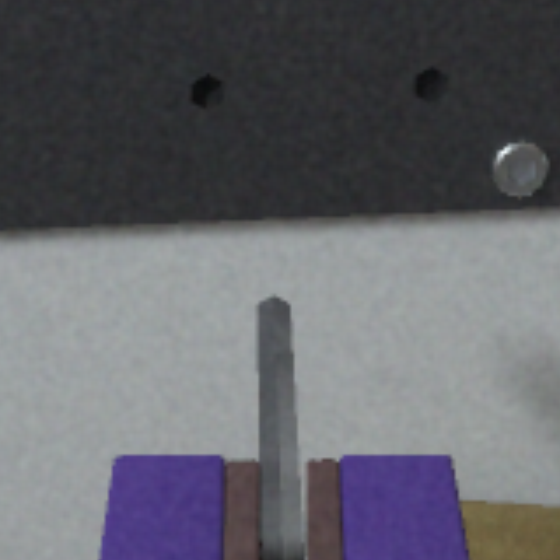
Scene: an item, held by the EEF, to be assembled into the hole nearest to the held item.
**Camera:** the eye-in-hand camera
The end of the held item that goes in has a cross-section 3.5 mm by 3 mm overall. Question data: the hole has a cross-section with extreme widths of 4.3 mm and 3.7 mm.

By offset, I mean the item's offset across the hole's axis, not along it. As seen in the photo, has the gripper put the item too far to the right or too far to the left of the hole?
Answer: It has put it too far to the right.

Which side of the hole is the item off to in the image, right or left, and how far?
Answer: Right, 1.7 mm

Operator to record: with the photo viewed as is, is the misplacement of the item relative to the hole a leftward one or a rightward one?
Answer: Rightward

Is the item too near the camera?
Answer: No

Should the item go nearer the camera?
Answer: Yes

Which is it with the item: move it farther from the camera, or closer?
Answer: Move it closer to the camera, 5.3 mm.

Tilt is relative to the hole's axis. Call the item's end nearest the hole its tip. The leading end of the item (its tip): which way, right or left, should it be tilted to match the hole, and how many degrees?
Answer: Left, 6°

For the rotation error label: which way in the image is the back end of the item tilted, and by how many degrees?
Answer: Left, 6°

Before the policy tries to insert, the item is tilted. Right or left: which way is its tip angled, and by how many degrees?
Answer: Right, 6 degrees
